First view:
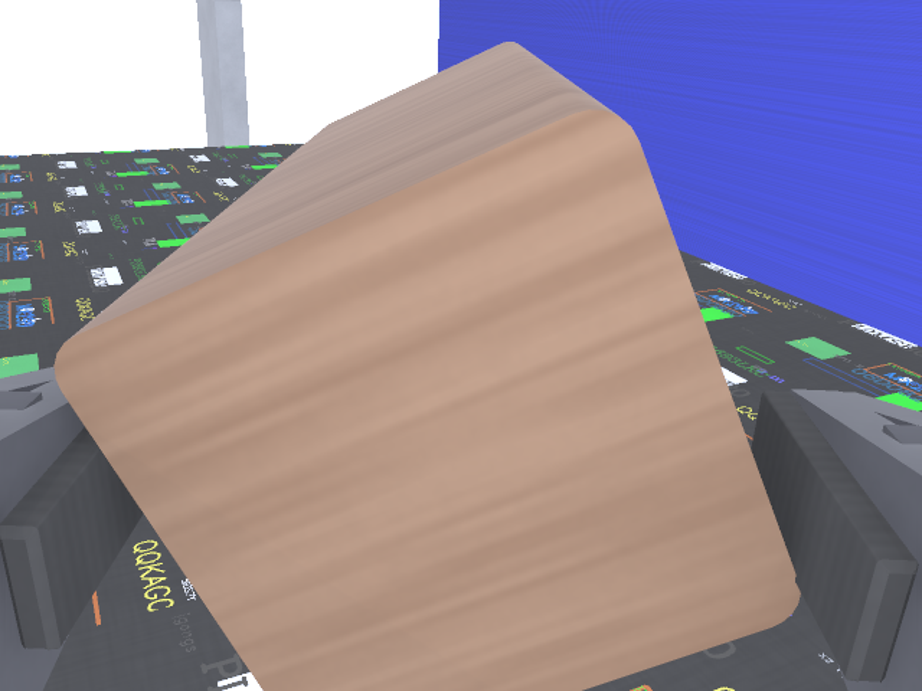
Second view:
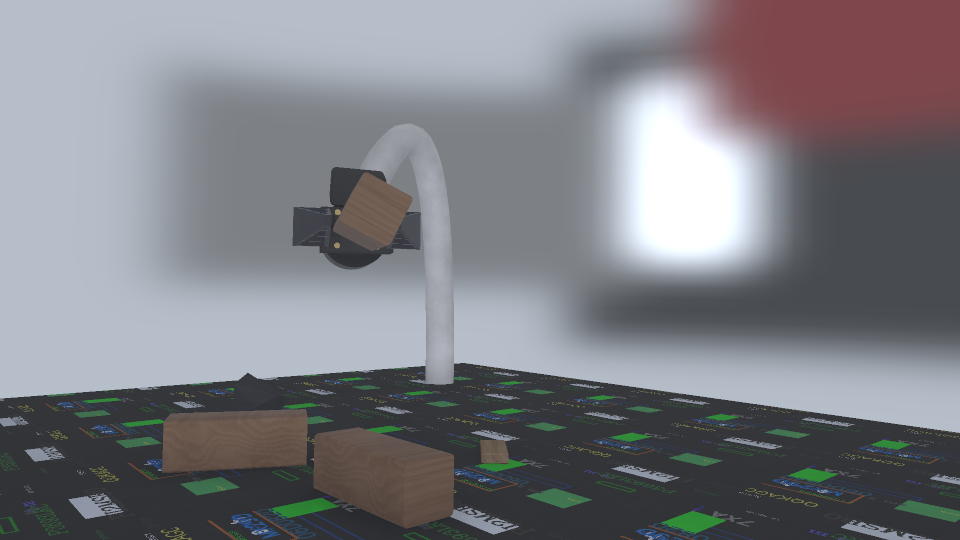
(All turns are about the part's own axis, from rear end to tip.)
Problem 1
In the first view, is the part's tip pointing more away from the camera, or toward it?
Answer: away

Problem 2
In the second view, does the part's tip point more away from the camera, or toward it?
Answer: toward

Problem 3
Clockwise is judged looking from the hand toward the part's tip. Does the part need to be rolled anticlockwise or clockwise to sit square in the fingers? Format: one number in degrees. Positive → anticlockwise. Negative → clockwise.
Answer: -26
